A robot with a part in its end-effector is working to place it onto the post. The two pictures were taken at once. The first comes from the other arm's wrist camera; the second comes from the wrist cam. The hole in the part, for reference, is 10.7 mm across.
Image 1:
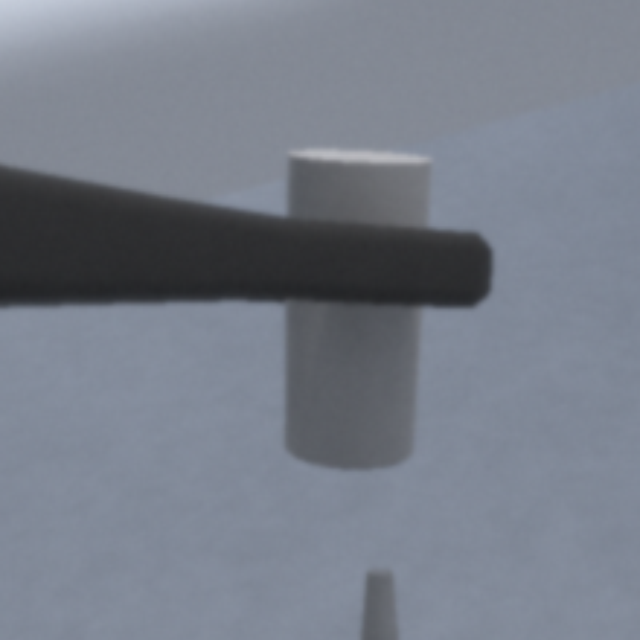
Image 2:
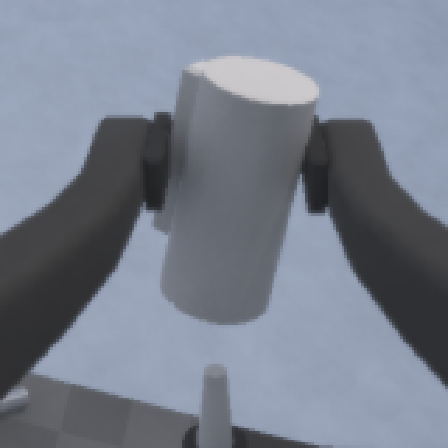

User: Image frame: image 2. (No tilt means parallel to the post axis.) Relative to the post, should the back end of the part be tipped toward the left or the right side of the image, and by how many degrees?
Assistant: Toward the left side, 11 degrees
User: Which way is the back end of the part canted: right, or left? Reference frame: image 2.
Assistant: It's canted right.
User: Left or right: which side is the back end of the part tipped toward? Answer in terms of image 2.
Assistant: Right
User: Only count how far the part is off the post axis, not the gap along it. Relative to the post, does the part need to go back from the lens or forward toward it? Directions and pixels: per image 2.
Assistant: Back from the lens, 3.4 mm.
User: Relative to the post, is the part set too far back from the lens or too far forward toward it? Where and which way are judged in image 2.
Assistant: Too far forward toward the lens, 3.4 mm.
